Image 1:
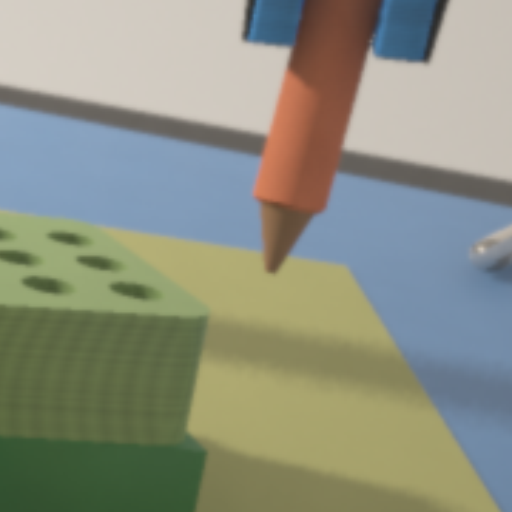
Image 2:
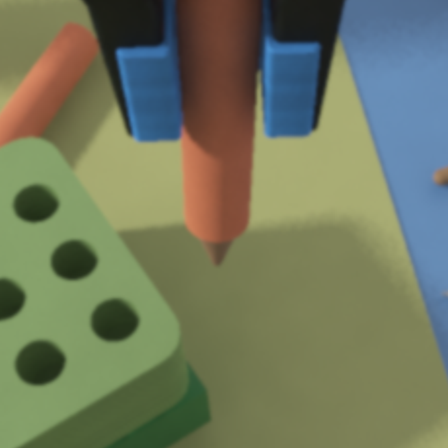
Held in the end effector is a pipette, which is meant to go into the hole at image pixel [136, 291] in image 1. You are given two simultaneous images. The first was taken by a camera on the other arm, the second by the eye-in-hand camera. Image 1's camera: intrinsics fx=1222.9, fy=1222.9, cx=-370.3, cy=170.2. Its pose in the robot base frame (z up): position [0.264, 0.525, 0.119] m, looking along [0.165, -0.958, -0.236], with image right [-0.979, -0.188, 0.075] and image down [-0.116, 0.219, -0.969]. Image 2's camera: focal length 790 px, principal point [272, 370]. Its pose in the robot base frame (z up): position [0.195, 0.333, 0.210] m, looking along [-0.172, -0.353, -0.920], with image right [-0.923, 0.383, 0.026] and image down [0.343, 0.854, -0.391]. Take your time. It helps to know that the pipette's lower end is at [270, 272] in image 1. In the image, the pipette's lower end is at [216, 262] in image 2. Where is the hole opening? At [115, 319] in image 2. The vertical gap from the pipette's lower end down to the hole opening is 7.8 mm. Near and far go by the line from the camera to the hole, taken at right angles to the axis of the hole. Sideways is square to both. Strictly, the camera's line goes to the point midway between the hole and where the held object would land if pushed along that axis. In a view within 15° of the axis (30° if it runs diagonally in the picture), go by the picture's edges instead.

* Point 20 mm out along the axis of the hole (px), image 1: [151, 207]
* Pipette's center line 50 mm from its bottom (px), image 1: [328, 55]
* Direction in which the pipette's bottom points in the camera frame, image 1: [-0.18, 0.97, 0.14]
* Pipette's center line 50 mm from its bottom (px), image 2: [218, 97]
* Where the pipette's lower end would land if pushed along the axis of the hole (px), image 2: [218, 278]
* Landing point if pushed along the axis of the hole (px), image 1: [263, 305]

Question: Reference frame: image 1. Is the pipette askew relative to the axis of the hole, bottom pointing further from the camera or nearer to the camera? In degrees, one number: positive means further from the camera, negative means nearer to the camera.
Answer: -8

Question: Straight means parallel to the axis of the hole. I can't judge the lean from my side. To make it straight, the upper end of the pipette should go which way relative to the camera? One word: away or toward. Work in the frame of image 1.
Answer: toward

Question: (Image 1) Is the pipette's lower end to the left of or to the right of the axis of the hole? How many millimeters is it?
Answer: Right, 26.3 mm

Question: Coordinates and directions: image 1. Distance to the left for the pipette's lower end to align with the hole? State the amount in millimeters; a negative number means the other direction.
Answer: 26.3
